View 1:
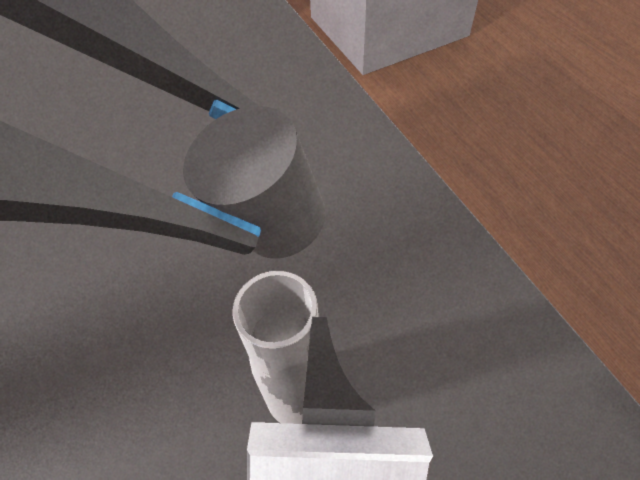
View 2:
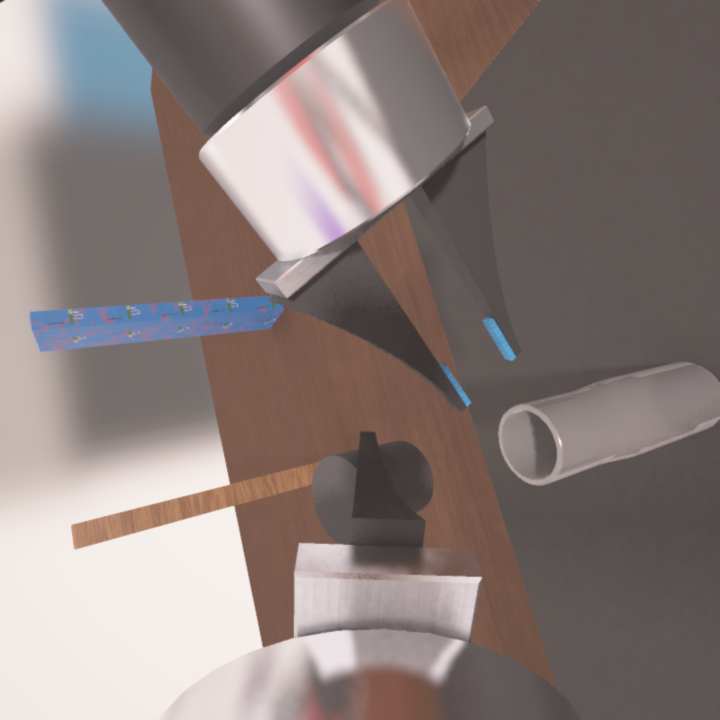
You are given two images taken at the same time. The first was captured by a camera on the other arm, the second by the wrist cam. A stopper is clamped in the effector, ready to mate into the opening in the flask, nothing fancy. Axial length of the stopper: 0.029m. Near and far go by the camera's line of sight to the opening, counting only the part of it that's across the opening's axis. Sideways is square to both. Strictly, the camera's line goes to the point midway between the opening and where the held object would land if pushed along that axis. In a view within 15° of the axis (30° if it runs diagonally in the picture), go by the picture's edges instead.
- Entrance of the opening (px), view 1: [274, 307]
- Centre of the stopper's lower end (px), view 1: [283, 219]
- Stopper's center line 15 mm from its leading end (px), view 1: [262, 187]
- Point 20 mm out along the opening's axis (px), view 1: [267, 279]
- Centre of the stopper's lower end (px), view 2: [405, 475]
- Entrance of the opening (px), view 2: [527, 445]
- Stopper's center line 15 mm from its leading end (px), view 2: [373, 488]
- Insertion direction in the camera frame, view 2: [0.86, -0.13, 0.49]
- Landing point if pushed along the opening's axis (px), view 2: [511, 444]
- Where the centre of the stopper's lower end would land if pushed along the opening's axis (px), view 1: [297, 301]
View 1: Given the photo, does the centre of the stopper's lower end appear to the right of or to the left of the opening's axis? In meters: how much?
0.0080 m right
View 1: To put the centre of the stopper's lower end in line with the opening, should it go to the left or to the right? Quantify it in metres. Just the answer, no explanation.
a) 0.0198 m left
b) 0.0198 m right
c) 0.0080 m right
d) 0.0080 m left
d
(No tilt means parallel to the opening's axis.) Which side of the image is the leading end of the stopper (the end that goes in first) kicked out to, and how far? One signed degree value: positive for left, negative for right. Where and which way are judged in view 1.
-14.7°
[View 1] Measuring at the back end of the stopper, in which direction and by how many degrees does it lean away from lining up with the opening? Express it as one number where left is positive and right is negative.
+14.7°
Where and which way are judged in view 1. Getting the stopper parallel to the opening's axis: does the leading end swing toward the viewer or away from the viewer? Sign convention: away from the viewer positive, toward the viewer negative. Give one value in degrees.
-0.7
